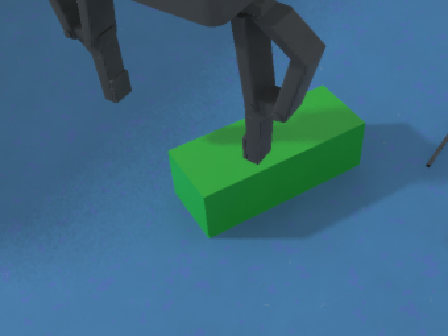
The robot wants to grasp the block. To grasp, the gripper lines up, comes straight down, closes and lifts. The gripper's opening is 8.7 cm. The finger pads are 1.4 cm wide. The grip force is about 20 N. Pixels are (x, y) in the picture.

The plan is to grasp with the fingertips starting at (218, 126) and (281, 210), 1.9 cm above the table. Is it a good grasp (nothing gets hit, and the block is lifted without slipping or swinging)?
Yes
